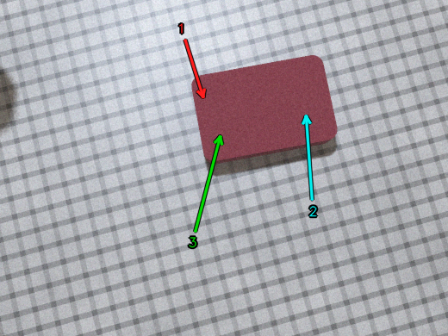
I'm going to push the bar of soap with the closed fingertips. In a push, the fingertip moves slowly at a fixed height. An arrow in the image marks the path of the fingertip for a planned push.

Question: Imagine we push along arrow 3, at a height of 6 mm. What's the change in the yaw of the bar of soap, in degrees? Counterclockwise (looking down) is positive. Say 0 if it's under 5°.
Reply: -21
